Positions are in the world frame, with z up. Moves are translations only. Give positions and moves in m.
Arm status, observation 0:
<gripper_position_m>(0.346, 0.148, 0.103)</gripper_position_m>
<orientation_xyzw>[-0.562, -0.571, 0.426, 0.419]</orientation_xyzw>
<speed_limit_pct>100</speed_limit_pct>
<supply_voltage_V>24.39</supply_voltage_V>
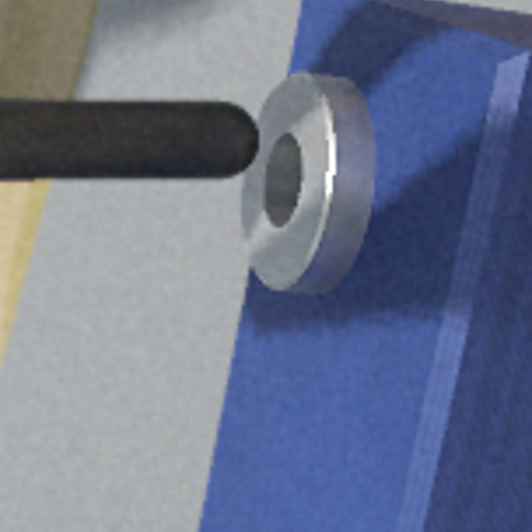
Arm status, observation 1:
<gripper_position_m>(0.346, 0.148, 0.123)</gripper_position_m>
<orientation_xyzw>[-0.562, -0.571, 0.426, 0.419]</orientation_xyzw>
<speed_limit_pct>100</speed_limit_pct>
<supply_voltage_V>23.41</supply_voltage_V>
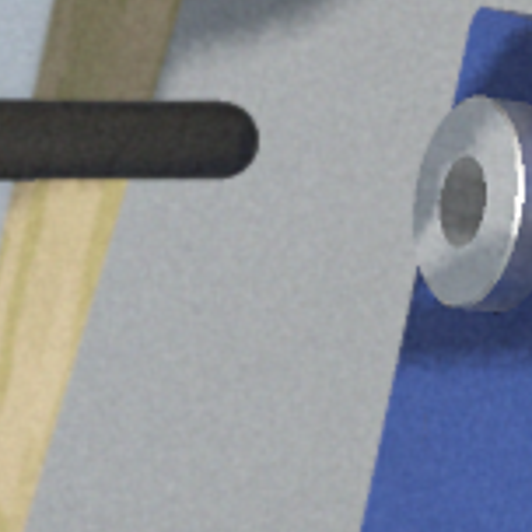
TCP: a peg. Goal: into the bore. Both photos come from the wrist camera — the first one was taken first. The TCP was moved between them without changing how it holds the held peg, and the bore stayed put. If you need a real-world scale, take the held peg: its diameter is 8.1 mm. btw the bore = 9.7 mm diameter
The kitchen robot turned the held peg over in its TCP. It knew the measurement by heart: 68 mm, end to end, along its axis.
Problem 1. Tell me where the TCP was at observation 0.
(0.346, 0.148, 0.103)
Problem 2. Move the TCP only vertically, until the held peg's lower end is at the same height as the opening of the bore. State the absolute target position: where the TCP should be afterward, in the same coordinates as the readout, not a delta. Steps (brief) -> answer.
Now at (0.346, 0.148, 0.123)
Move by (0.000, 0.000, -0.023)
x: 0.346 + 0.000 = 0.346
y: 0.148 + 0.000 = 0.148
z: 0.123 - 0.023 = 0.100
=> (0.346, 0.148, 0.100)
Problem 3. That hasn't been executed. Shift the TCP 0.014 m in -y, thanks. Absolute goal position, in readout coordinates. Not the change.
(0.346, 0.134, 0.123)
